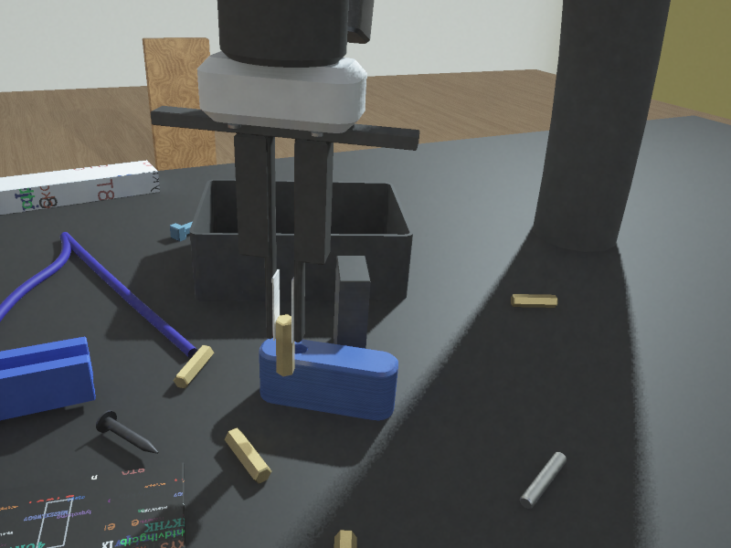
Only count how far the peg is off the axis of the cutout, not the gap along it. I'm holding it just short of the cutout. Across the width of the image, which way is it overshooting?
To the left.
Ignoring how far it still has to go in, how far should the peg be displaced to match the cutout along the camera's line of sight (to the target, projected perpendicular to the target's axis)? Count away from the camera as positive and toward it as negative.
+23.0 mm
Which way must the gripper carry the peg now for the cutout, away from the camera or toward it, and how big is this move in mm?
Away from the camera, 23.0 mm.
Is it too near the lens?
Yes
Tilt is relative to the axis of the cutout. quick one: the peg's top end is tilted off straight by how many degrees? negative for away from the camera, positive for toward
+3°
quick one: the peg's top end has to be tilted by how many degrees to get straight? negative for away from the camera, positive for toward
-3°
